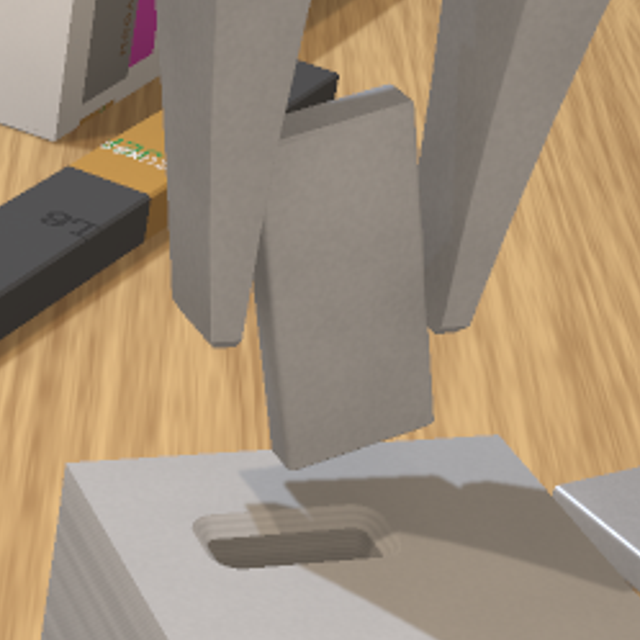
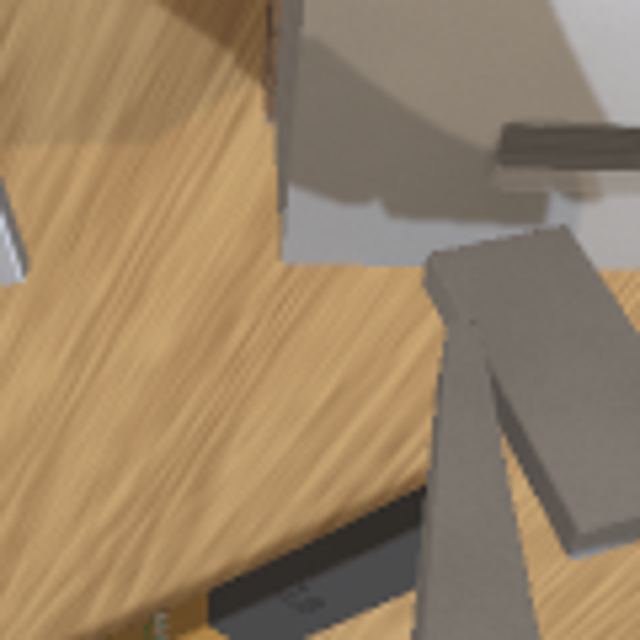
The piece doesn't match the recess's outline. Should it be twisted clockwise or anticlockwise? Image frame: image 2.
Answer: clockwise

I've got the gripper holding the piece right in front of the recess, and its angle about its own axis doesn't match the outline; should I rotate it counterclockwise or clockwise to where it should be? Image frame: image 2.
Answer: Rotate it 2° clockwise.

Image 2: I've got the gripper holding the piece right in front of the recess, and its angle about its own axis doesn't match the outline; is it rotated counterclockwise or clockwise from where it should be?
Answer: It's rotated 2° counterclockwise from where it should be.

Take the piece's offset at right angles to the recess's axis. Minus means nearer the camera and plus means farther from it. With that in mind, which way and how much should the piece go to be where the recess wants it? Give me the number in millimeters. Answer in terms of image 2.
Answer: -5.6 mm

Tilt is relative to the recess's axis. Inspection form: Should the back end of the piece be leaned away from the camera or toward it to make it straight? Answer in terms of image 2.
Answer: The back end should be leaned 7° toward the camera.

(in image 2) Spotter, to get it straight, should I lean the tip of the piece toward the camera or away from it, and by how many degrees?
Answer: Away from the camera, 7°

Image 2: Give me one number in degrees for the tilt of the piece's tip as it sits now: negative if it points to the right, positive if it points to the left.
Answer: +14°

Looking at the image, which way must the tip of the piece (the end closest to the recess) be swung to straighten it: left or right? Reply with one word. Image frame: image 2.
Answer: right

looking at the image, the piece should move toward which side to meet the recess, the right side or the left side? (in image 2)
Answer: the right side

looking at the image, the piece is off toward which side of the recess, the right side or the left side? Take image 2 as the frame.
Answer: the left side
